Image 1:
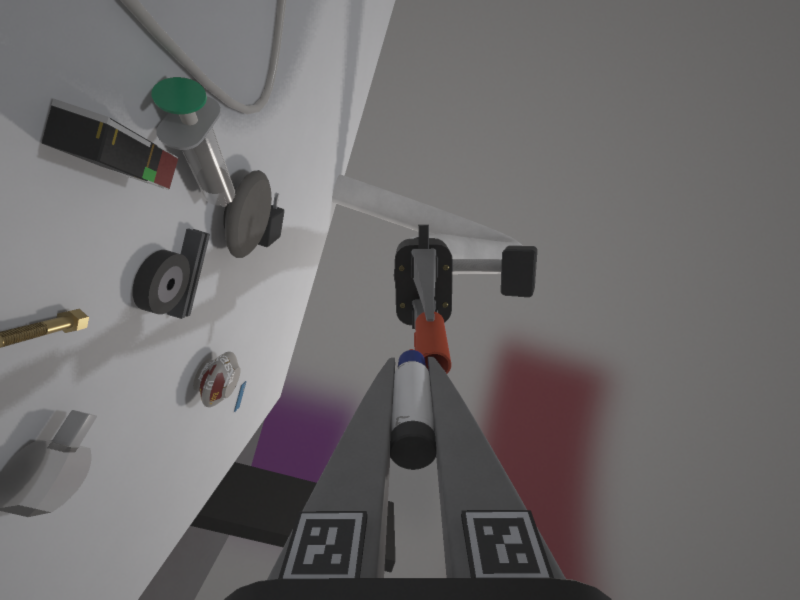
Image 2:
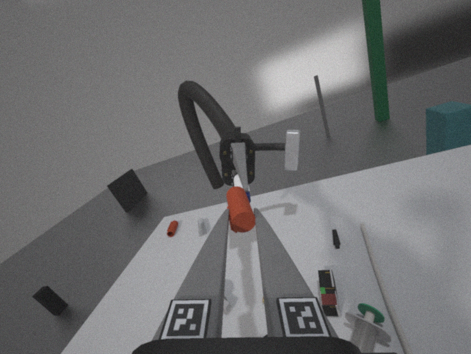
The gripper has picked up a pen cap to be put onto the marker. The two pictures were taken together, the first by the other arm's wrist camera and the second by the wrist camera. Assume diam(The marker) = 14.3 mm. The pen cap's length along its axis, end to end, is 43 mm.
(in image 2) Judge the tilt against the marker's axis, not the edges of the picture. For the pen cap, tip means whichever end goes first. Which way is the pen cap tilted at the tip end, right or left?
Left
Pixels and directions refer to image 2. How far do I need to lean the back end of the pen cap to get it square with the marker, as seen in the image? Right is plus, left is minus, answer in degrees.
-4°
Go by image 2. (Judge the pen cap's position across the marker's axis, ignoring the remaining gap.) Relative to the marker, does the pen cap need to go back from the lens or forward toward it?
Back from the lens, 12.8 mm.
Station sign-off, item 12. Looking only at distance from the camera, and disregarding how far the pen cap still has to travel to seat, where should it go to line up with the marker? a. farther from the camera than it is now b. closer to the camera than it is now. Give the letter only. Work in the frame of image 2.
a
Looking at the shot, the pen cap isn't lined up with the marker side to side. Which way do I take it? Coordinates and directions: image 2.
Right
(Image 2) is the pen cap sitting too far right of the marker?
no
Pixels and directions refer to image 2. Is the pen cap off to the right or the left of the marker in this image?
The left
